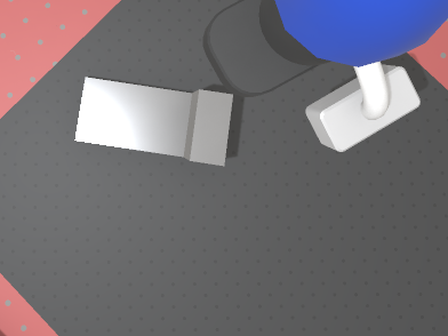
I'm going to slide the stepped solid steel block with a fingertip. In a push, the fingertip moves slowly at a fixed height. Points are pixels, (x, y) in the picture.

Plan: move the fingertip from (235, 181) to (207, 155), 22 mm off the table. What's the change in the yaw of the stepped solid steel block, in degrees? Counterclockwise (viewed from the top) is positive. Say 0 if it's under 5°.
0
